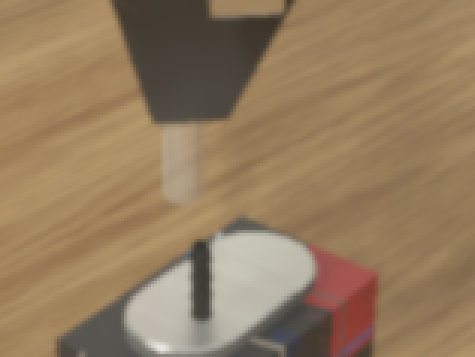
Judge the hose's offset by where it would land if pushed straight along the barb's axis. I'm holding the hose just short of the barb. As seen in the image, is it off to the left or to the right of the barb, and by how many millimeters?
To the left, 2.8 mm

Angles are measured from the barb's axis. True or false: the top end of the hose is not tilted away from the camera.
True

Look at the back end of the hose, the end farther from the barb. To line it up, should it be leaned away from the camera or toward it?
Away
